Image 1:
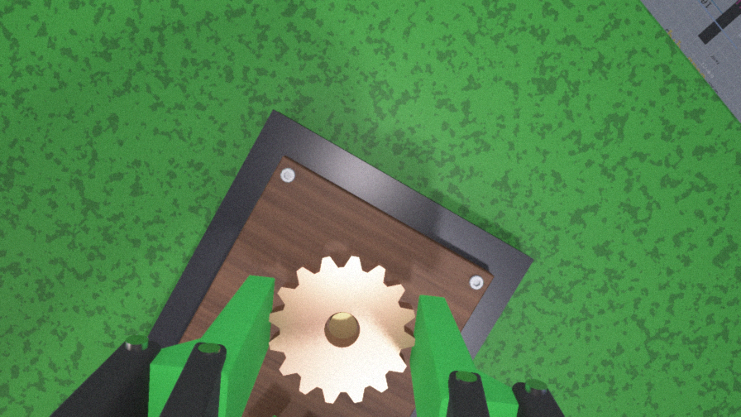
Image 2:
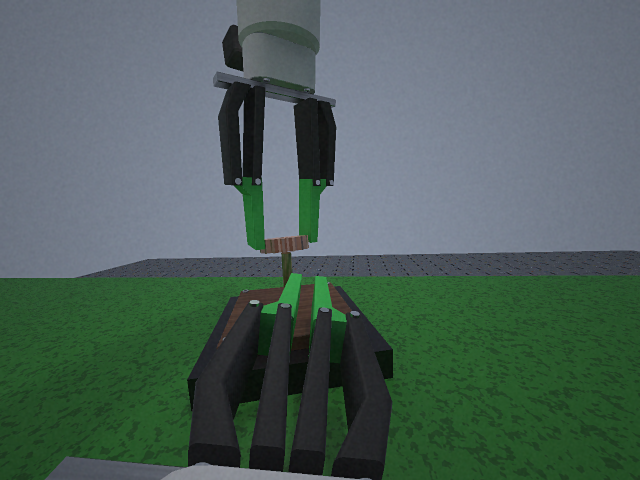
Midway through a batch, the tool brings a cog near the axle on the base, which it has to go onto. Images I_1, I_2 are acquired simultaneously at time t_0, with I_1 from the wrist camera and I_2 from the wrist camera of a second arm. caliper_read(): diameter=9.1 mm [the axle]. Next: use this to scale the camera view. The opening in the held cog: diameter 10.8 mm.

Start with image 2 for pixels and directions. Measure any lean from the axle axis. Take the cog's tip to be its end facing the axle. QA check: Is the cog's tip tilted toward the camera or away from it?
The tip is tilted 5° toward the camera.
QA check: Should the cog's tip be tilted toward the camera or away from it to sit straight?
The tip should be tilted 5° away from the camera.
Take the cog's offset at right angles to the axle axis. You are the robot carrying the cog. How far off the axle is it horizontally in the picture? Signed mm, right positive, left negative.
-1 mm
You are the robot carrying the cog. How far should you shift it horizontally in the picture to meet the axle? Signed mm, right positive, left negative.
+1 mm
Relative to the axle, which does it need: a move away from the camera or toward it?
toward
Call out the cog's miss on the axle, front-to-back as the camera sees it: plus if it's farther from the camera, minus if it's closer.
+2 mm
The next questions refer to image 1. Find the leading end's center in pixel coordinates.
[343, 321]
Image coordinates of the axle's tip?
[342, 326]
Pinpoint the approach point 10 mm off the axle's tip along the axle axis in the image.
[341, 336]
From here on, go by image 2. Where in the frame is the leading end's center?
[284, 250]
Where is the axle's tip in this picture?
[286, 252]
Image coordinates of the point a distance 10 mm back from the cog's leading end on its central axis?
[283, 239]
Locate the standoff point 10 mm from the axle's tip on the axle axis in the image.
[285, 242]
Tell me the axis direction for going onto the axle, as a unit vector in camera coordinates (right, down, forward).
[0.05, 0.99, 0.14]
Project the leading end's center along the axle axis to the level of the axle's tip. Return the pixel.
[285, 252]
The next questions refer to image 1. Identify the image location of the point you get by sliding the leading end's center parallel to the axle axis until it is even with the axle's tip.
[343, 319]
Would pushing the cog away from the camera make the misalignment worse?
No
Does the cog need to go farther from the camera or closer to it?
Farther from the camera, by 2 mm.
